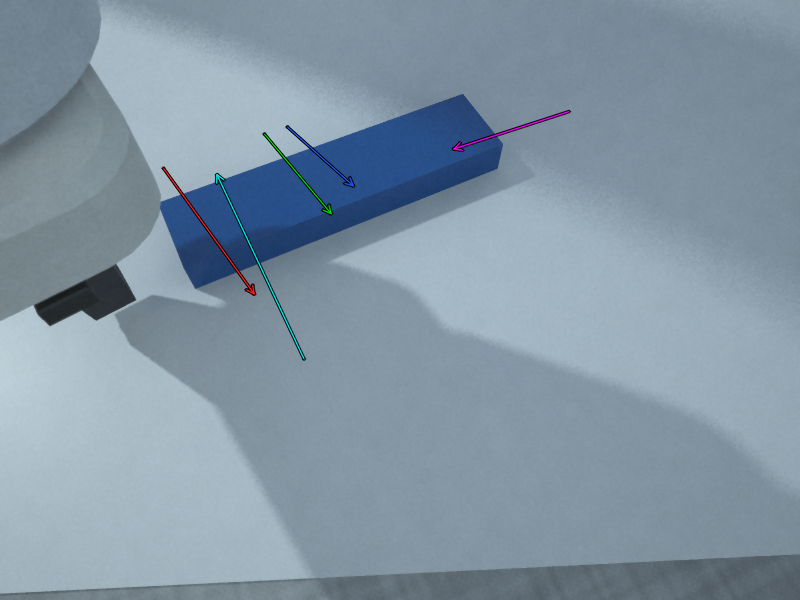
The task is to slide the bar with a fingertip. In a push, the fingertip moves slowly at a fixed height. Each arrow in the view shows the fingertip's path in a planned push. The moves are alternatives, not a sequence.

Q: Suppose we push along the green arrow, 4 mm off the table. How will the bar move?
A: It slides, and turns counterclockwise by about 25° (seen from above).

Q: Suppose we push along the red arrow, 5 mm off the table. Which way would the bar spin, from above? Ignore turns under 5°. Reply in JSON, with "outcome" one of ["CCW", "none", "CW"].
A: {"outcome": "CCW"}

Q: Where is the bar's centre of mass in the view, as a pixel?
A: [338, 184]
